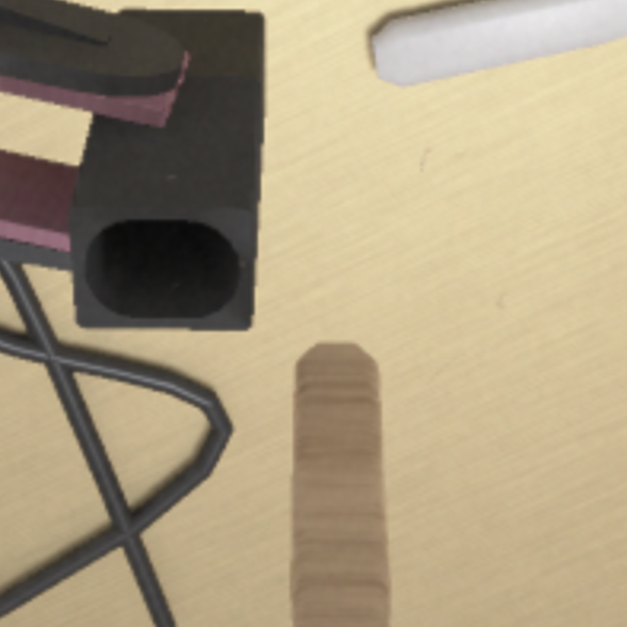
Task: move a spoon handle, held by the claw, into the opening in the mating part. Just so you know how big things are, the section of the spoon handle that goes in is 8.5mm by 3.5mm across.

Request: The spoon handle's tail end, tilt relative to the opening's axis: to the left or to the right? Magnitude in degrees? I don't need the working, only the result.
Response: 0°
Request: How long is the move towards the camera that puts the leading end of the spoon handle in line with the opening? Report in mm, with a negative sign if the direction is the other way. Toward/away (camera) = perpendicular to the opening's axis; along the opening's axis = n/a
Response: +6.8
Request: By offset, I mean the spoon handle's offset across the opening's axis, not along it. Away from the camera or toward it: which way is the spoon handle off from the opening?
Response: away
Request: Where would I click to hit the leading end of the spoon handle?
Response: (336, 351)
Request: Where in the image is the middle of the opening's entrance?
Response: (162, 270)
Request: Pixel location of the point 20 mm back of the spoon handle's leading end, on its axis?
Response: (338, 452)
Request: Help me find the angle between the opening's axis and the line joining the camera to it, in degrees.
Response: 25
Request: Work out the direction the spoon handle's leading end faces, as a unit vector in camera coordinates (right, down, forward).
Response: [-0.01, -0.62, 0.79]
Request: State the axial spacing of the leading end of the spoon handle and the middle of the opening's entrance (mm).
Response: 1.4
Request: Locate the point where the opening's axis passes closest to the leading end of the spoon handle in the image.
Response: (161, 276)
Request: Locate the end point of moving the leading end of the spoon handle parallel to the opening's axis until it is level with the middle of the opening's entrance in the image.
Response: (336, 345)
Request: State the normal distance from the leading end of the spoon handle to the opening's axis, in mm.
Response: 19.0
